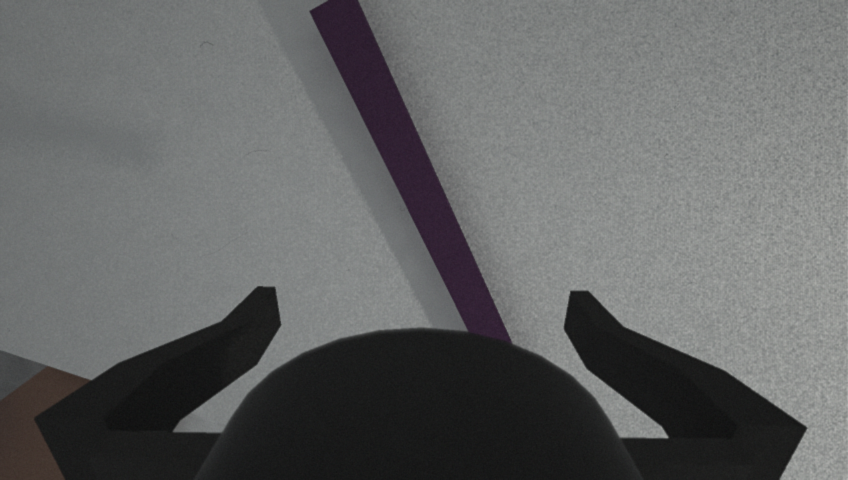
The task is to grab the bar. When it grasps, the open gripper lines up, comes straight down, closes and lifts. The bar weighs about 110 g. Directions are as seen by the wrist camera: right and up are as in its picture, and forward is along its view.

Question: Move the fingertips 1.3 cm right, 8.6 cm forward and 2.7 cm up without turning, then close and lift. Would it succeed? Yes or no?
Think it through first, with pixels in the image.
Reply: Open fingertips: (355, 237) and (534, 239)
Their height above the table: 2.6 cm
Way in: clear.
Between the pads: nothing. They close 0.7 cm short of it.
Answer: No

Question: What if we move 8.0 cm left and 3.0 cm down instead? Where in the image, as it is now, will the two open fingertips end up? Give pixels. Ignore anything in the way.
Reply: (64, 385) and (352, 389)

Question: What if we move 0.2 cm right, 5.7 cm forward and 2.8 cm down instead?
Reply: (324, 340) and (528, 343)

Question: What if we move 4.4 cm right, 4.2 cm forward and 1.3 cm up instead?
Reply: (403, 264) and (624, 267)

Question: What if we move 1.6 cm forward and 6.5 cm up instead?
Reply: (293, 143) and (552, 146)
